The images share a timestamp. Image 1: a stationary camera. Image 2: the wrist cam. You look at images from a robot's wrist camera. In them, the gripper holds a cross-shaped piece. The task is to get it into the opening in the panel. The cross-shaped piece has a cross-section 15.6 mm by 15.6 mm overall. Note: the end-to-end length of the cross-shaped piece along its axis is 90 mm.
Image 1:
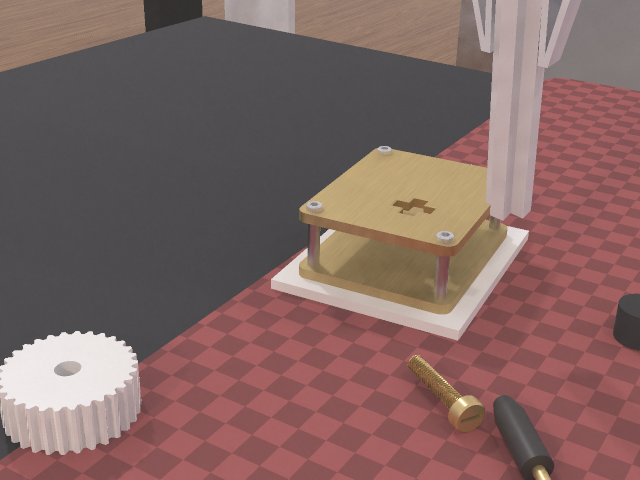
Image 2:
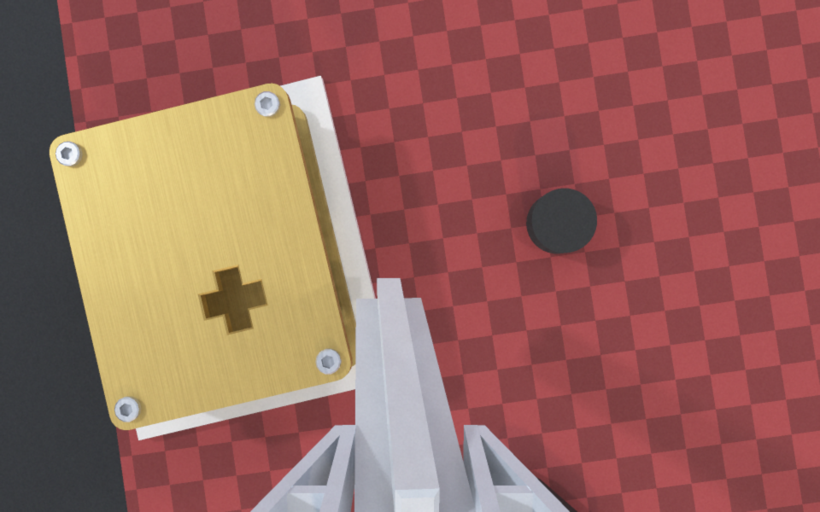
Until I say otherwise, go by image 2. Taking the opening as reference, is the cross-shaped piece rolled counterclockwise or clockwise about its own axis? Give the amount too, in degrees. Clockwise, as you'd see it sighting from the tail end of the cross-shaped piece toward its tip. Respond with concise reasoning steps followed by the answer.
Across its tip, its midline runs from (359, 308) to (417, 307)
Matched to the opening, that would run from (360, 315) to (416, 301)
So it's rolled about 14° clockwise
Answer: 14° clockwise
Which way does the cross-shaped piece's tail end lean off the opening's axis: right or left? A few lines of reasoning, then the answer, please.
Tip at (388, 308)
50 mm back along its center line: (399, 401)
If it were straight, that would be at (369, 323)
The difference has a component of 29.5 px right
At about 5.68 px/mm, that's 29.5 / 5.68 = 5.2 mm
Its tail end leans asin(5.2 / 50) = 6° that way, so its tip points left
Answer: Right
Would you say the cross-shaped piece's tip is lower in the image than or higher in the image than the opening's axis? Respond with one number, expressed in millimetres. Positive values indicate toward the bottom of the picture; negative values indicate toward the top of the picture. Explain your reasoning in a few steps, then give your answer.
Tip at (388, 308), opening at (232, 299)
Gap along the axis ≈ 13.1 mm
Pushed straight in, it lands at (391, 305)
Its miss has a component of 5.3 px toward the bottom of the picture
Scale that way ≈ 3.84 px/mm
Offset = 5.3 / 3.84 = 1.4 mm
Answer: 1.4
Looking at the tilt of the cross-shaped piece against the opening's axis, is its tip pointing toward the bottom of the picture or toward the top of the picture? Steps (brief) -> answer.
Tip at (388, 308)
50 mm back along its center line: (399, 401)
If it were straight, that would be at (369, 323)
The difference has a component of 79.1 px toward the bottom of the picture
At about 5.7 px/mm, that's 79.1 / 5.7 = 13.9 mm
Its tail end leans asin(13.9 / 50) = 16° that way, so its tip points toward the top of the picture
Answer: Up
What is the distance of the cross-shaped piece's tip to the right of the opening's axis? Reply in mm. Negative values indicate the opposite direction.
41.8
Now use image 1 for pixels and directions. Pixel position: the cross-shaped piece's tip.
(507, 207)
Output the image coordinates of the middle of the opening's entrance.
(413, 206)
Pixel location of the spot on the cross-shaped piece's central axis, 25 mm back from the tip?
(511, 153)
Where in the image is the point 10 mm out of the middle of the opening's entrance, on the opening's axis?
(415, 183)
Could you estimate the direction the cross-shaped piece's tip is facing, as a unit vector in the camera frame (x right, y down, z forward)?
[0.08, 0.73, 0.68]
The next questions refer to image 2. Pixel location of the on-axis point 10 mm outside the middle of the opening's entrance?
(221, 301)
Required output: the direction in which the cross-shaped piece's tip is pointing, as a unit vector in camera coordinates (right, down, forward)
[-0.07, -0.26, 0.96]
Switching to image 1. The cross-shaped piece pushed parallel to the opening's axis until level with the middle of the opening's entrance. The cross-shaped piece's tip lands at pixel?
(503, 239)
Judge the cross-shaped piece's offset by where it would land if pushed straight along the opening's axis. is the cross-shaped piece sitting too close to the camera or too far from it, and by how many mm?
too close to the camera, 22.5 mm
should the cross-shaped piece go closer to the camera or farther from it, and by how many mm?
farther from the camera, 22.5 mm
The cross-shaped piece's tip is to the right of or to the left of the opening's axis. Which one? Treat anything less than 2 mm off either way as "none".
Right
